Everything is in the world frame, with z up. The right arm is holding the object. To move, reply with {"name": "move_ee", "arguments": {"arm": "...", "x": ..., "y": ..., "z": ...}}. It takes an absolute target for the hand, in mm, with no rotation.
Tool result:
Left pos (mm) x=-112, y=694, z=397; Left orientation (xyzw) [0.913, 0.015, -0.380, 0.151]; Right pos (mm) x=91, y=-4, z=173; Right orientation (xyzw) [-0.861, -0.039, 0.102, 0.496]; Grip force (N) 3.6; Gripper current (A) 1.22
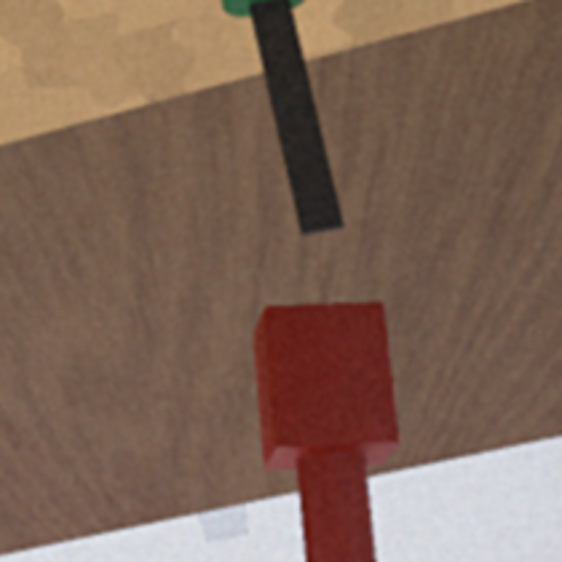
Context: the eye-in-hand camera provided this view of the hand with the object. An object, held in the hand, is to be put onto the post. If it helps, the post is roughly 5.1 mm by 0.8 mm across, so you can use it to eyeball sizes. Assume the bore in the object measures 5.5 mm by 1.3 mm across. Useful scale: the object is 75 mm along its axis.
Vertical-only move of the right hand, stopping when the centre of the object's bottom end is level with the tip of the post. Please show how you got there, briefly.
Now at x=91, y=-4, z=173
Move by x=0, y=0, z=-12
x: 91 + 0 = 91
y: -4 + 0 = -4
z: 173 - 12 = 161
Answer: {"name": "move_ee", "arguments": {"arm": "right", "x": 91, "y": -4, "z": 161}}
